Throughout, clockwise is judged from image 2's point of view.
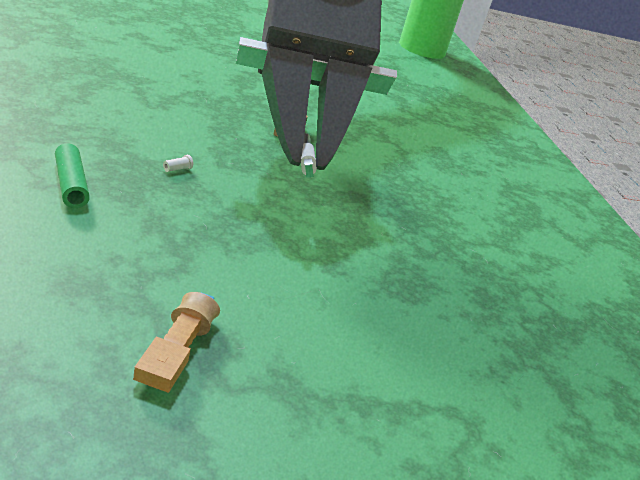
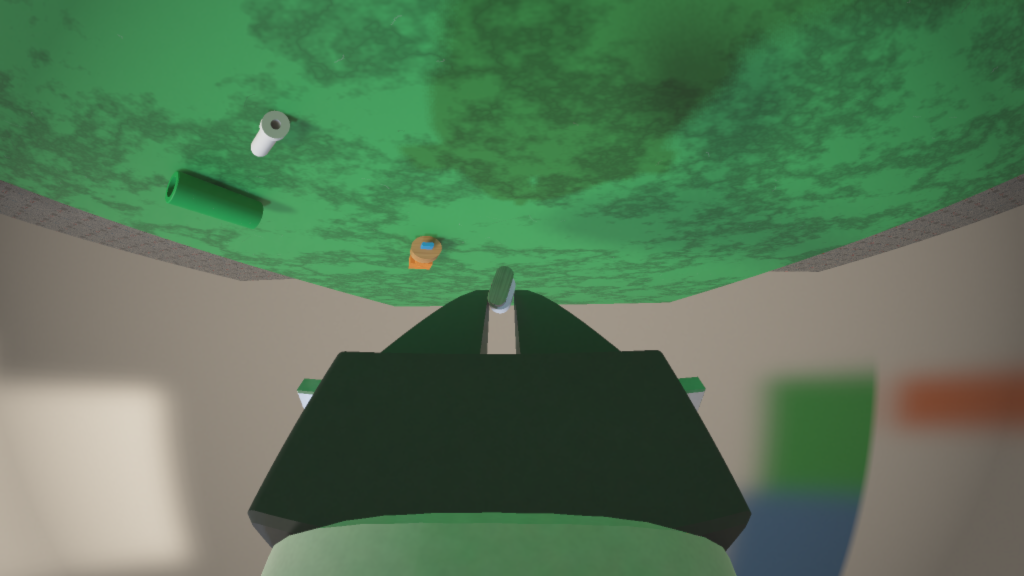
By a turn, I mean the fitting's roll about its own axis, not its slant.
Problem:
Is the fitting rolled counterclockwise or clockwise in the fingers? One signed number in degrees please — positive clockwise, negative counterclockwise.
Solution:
18
